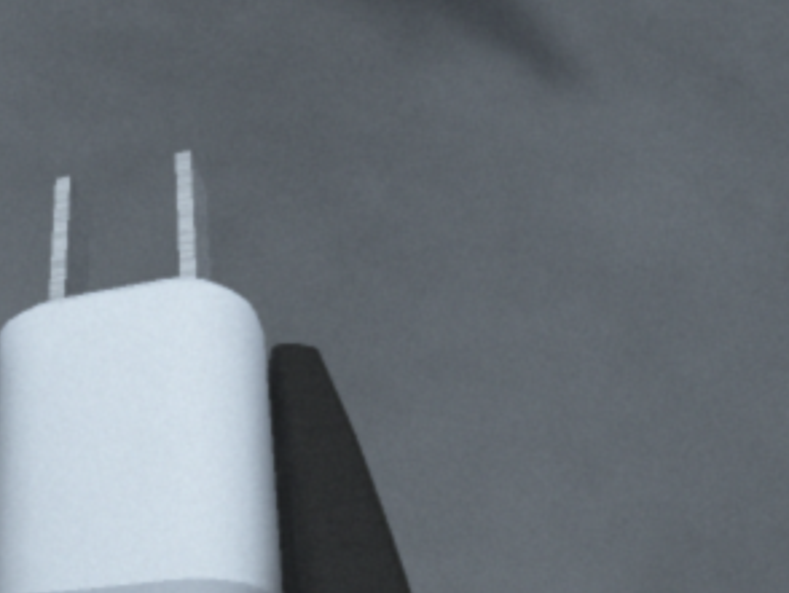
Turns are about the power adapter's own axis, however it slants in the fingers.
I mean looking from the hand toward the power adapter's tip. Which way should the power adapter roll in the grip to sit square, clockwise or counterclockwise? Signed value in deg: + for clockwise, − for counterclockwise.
17

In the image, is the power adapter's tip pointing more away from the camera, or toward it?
away

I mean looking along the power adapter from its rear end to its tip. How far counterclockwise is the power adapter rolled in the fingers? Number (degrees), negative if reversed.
17

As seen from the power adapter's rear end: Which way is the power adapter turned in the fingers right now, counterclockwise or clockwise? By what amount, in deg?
17° counterclockwise

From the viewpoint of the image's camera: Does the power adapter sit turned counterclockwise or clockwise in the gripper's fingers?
counterclockwise
